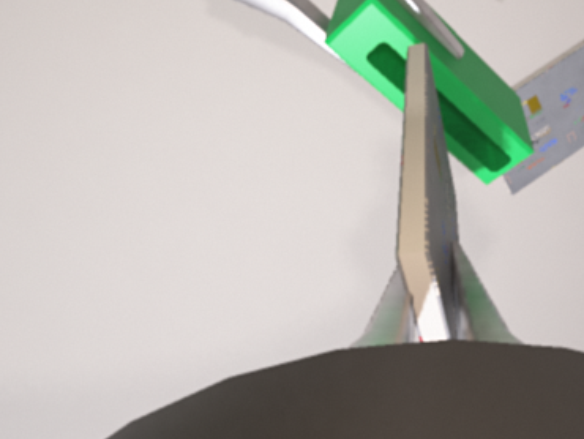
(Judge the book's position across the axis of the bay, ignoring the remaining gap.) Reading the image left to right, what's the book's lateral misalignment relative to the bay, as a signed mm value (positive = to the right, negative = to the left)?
-4.0 mm
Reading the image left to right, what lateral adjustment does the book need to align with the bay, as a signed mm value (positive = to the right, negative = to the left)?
+4.0 mm
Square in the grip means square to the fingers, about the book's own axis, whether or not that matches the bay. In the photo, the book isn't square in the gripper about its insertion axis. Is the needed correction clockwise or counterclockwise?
Clockwise
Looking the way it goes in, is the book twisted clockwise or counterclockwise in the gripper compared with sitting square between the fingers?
It's twisted counterclockwise in the gripper.
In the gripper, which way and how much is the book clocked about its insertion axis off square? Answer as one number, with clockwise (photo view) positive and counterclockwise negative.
-9°
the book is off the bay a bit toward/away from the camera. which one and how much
away, 1.9 mm
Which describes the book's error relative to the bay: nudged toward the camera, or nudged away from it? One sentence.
It's nudged away from the camera.
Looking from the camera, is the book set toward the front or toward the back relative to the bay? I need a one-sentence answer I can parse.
It is set toward the back.
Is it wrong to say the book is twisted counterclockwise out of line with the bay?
Yes
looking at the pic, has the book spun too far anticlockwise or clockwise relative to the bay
clockwise
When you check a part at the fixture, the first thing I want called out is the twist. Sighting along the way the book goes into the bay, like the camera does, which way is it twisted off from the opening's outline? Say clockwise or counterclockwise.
clockwise
